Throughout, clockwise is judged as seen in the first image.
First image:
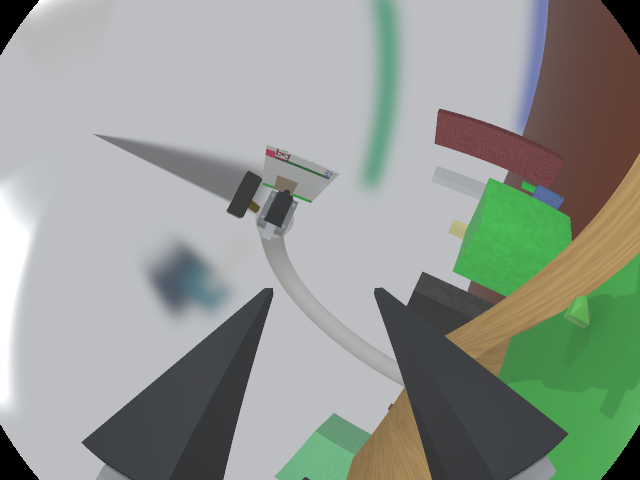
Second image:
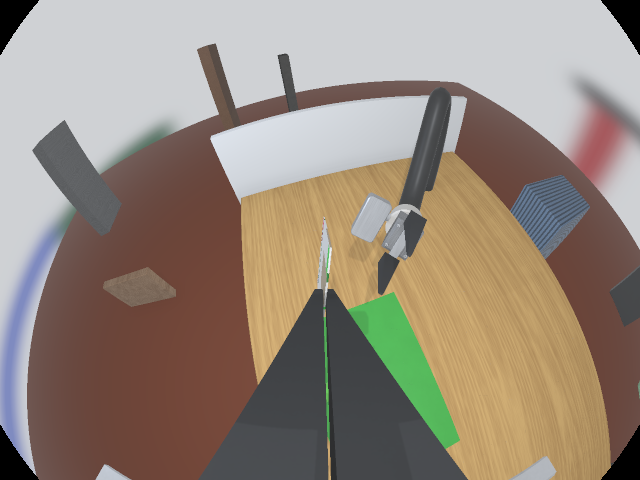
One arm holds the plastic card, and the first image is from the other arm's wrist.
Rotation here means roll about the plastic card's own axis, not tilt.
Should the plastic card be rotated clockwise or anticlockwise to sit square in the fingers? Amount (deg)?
Clockwise, 5.0°
